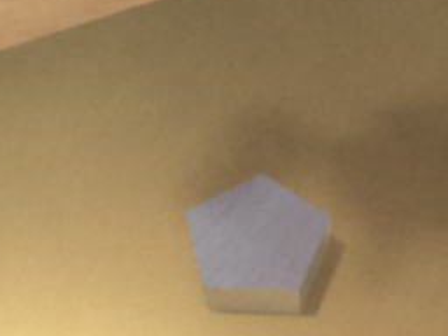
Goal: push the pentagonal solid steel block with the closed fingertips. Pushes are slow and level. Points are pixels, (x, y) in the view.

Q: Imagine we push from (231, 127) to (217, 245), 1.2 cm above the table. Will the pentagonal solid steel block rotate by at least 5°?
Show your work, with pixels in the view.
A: In the view, it goes mostly down.
The center of mass is at (257, 246). Projected to the push's height, it's at (256, 241).
The push's line passes left of the center of mass.
Pushing down, left of the center of mass, turns it counterclockwise.
Answer: Yes
